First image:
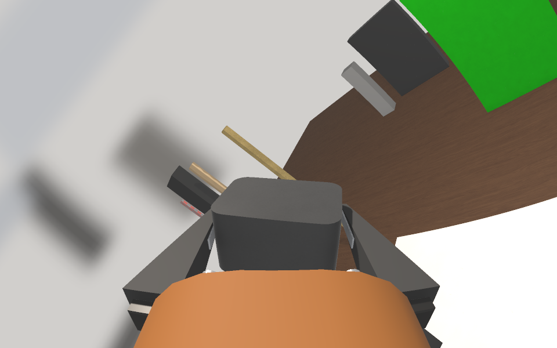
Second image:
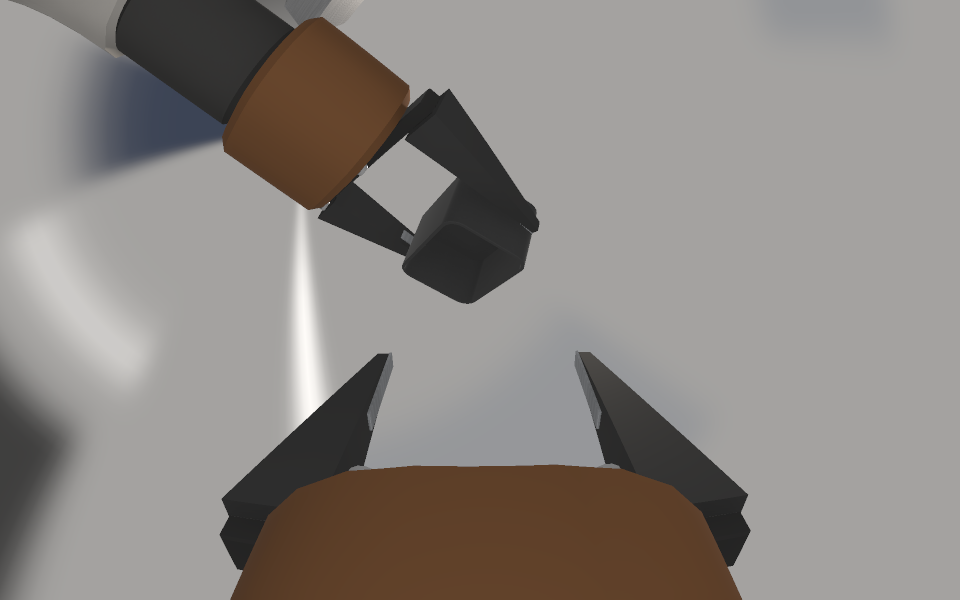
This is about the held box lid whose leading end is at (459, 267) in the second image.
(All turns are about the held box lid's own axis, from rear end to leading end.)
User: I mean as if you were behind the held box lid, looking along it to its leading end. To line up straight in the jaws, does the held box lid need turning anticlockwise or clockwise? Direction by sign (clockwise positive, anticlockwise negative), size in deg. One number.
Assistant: -11
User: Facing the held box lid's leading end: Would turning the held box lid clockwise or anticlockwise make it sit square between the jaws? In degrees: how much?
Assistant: 11° clockwise
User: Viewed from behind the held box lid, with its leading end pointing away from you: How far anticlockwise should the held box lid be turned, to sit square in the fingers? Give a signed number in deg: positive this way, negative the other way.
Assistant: 11
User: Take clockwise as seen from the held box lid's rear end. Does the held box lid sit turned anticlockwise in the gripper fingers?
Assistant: no
